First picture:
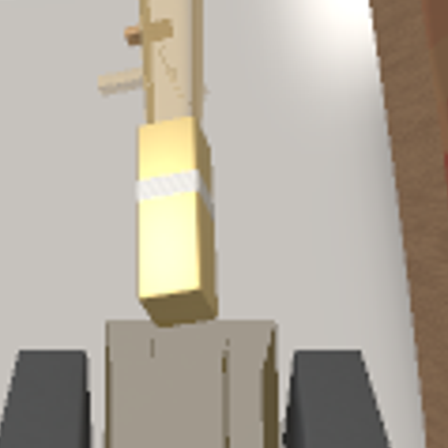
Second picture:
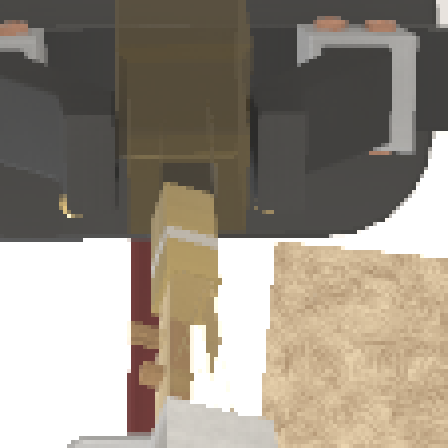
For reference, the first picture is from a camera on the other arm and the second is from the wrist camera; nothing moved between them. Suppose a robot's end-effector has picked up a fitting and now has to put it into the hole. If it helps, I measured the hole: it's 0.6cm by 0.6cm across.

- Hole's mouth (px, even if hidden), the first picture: (188, 349)
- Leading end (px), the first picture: (178, 309)
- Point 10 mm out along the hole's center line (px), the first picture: (187, 239)
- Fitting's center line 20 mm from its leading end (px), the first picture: (174, 120)
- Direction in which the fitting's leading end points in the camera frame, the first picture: [0.01, 0.87, -0.50]
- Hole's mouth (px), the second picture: (188, 185)
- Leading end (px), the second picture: (181, 208)
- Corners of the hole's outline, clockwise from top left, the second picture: (160, 163), (216, 162), (214, 206), (160, 207)
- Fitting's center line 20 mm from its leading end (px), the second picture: (187, 309)
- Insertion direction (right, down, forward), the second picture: [-0.04, -0.71, 0.70]
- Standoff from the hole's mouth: 3.2 mm
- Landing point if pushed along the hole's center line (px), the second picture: (180, 191)
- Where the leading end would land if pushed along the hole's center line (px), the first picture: (178, 345)
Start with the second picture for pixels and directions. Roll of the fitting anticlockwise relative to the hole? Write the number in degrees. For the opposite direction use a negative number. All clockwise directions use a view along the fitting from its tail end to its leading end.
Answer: -17
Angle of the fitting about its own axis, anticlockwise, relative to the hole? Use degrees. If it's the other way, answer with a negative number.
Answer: -17
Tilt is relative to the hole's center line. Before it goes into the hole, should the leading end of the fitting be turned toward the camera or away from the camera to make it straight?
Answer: toward
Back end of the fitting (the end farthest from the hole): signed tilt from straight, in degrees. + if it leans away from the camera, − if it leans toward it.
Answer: -8°
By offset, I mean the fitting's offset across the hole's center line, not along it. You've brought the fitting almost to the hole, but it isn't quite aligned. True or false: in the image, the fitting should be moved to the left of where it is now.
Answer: False
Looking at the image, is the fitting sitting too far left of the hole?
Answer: Yes
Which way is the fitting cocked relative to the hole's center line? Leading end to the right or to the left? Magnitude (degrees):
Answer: 0 degrees
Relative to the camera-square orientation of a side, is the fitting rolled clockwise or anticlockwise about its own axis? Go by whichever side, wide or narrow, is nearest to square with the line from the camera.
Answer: Clockwise
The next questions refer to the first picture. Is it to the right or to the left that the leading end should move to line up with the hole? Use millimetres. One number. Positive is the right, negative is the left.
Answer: 0.8
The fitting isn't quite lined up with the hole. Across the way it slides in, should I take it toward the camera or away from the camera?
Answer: away
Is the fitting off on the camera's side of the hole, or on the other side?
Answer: the camera's side
